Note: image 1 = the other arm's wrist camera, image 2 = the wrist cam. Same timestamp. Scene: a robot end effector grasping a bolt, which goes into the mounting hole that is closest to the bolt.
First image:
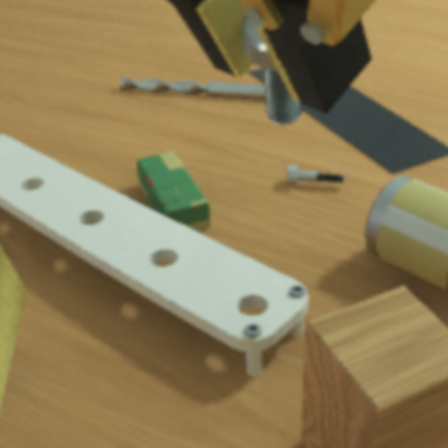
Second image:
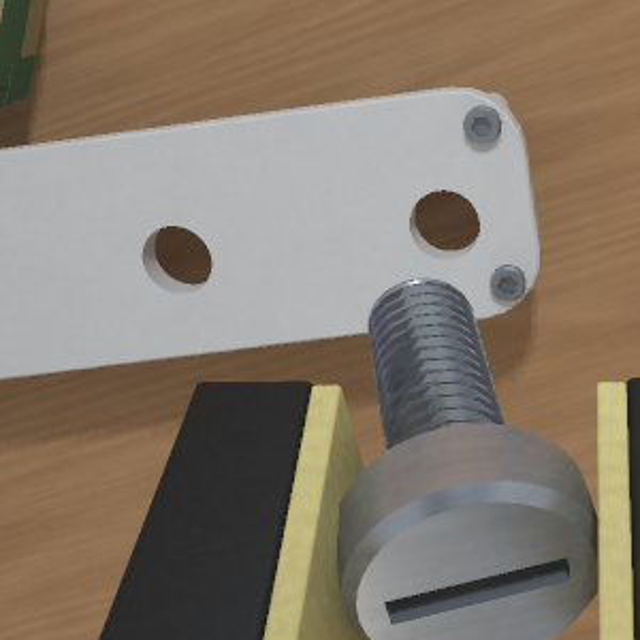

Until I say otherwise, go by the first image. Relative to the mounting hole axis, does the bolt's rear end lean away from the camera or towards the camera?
towards
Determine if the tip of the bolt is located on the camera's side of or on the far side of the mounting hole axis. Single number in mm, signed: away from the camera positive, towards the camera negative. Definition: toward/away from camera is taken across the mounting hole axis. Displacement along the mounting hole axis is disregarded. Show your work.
The first image: tip at [284, 112], mounting hole at [252, 305]
The second image: tip at [420, 321], mounting hole at [444, 225]
Let g be the gap along the axis, d the offset away from the first image's camera, and s the offset to the right in the first image
s ≈ 9.8 mm
In the first image it looks 52.6 mm out along the axis: 0.74 g + 0.67 d - 0.02 s = 52.6
In the second image it looks 2.2 mm across the axis (right is positive): -0.97 d + 0.24 s = 2.2
Solving: g = 71.2 mm, d = 0.2 mm
=> 0.2
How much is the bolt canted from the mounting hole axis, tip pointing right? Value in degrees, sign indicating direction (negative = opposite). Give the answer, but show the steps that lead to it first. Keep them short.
Tip at [284, 112]
10 mm back along its center line: [282, 87]
If it were straight, that would be at [284, 79]
The difference has a component of 1.9 px left
At about 3.73 px/mm, that's 1.9 / 3.73 = 0.5 mm
Its rear end leans asin(0.5 / 10) = 3° that way, so its tip points right
=> 3
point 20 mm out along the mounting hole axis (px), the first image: [251, 258]
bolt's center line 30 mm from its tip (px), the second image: [472, 558]
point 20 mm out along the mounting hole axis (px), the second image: [426, 258]
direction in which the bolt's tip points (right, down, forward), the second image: [-0.23, -0.62, 0.75]
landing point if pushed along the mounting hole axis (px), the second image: [487, 177]
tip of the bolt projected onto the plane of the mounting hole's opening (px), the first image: [282, 304]
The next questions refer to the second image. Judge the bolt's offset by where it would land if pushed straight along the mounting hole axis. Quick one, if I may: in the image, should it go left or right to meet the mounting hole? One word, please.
left
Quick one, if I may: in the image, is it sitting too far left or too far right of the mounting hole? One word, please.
right
